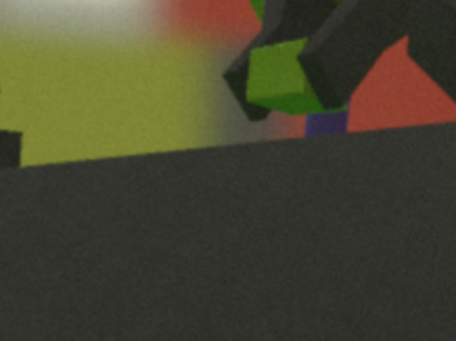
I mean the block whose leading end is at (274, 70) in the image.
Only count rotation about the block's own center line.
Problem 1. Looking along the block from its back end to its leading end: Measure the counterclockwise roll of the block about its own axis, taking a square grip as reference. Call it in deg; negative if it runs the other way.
3
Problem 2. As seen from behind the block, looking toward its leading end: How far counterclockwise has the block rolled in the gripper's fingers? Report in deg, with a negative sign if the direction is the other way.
3
